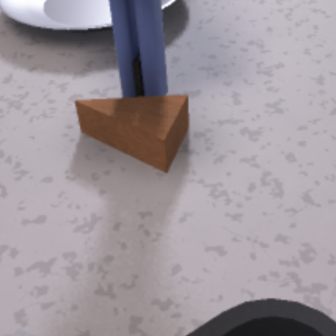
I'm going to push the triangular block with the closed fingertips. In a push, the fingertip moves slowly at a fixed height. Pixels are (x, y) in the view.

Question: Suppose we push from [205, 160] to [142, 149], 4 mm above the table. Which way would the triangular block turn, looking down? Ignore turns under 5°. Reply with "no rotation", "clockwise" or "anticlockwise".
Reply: clockwise
